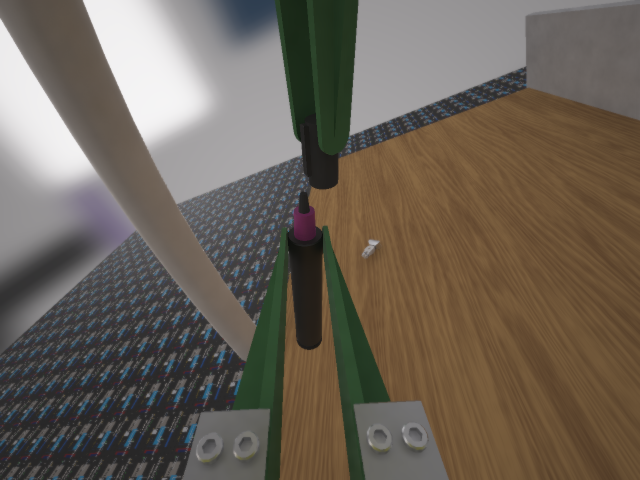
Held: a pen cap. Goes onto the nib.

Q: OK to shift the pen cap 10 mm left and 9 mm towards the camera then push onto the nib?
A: No. Tilt the pen cap's tail end 2° right, pivoting on its leading end. Then make that move, and guide it straight on.
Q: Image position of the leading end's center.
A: [323, 182]
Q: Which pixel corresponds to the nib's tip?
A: [303, 193]
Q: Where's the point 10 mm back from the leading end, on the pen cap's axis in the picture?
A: [323, 164]
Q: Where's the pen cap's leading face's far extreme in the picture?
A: [323, 175]
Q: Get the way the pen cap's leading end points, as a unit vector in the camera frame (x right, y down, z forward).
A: [0.06, 0.75, 0.66]
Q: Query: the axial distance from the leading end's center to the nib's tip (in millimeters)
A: 1
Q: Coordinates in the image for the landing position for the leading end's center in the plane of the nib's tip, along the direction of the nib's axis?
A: [323, 184]
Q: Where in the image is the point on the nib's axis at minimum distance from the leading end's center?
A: [303, 190]
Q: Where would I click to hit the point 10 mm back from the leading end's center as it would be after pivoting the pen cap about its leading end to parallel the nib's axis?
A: [323, 164]
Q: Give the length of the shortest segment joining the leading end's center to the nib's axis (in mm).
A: 13
